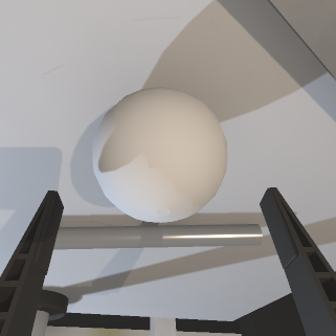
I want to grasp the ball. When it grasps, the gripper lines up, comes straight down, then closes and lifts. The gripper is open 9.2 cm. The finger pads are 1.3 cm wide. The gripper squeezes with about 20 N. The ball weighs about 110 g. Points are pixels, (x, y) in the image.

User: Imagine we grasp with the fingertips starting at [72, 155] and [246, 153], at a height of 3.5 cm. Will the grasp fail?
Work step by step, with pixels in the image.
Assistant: Way in: clear.
The fingers overlap it by 3.4 cm from their tips.
Width at the pads: 6.9 cm
Once gripped, the pads press on it head-on.
Weight: about 110 g
Center of mass: [159, 154], 0.1 cm horizontally from the middle of where it's gripped
The pads can hold that.
Answer: No
